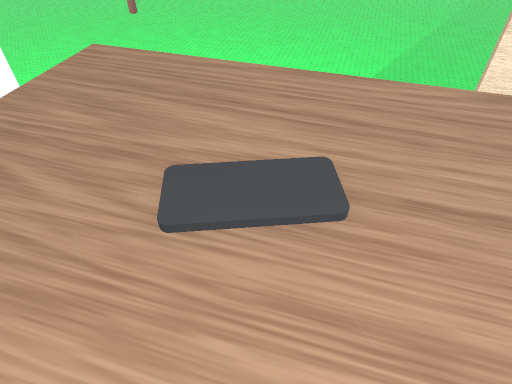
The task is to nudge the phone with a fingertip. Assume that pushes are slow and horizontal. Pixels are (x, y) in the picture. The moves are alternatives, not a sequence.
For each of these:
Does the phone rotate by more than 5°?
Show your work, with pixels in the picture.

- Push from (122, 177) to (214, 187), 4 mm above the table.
Center of mass: (252, 191)
The line of the push goes through the center of mass.
That leaves almost no lever to turn it.
Answer: No

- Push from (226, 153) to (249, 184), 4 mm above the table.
Center of mass: (252, 191)
Looking along the push, its line passes 2 mm left of the center of mass.
That leaves almost no lever to turn it.
Answer: No

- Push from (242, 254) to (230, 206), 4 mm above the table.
Center of mass: (252, 191)
Looking along the push, its line passes 19 mm left of the center of mass.
Pushing on the left turns it clockwise.
Answer: Yes

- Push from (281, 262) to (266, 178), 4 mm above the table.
Center of mass: (252, 191)
Looking along the push, its line passes 13 mm right of the center of mass.
Pushing on the right turns it counterclockwise.
Answer: Yes

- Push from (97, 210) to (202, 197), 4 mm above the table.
Center of mass: (252, 191)
The line of the push goes through the center of mass.
That leaves almost no lever to turn it.
Answer: No
